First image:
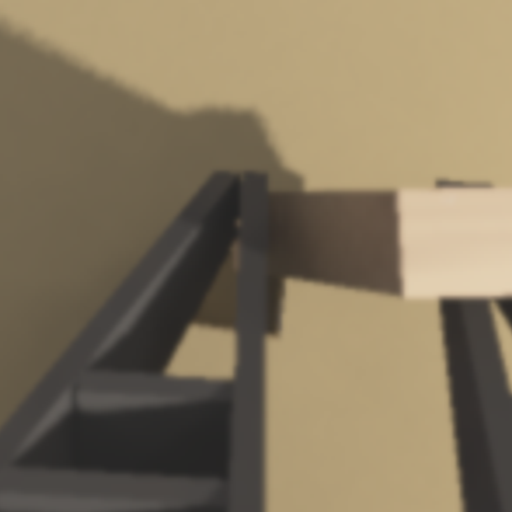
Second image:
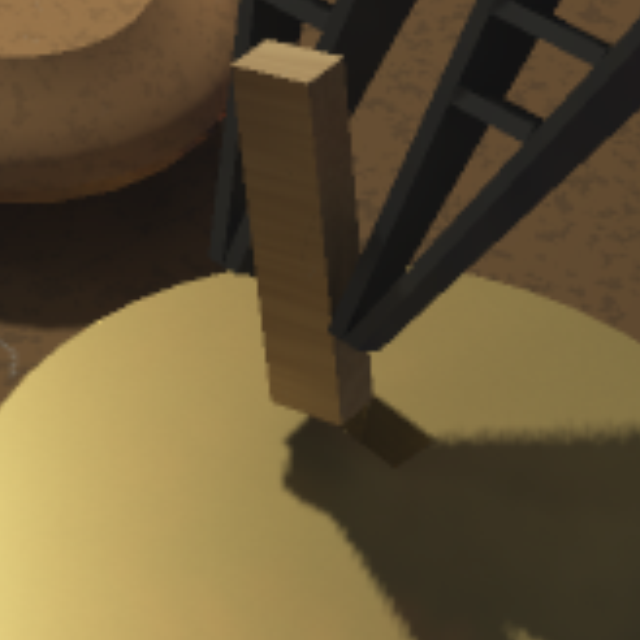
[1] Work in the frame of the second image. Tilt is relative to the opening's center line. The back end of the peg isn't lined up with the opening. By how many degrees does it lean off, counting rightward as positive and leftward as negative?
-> -12°
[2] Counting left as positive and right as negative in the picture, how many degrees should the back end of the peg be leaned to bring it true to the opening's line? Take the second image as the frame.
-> -12°
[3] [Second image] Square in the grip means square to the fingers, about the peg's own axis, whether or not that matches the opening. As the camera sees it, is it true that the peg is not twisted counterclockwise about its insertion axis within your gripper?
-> No
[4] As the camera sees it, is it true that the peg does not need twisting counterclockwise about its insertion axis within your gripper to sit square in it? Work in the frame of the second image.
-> Yes
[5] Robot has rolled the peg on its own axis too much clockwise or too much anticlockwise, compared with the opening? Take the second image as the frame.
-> anticlockwise
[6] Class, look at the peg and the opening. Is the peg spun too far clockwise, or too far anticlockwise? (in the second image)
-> anticlockwise
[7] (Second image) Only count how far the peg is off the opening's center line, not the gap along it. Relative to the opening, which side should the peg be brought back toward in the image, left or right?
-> Right
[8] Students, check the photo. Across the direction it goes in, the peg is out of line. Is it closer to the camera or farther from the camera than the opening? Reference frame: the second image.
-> Closer
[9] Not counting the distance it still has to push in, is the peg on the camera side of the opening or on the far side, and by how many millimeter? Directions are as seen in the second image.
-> On the camera side, 1.0 mm.
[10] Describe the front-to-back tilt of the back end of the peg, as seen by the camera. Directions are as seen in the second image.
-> Leaning away from the camera
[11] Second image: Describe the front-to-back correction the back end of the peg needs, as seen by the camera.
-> Leaning toward the camera
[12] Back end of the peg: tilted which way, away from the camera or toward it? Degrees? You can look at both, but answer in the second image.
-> Away from the camera, 9°
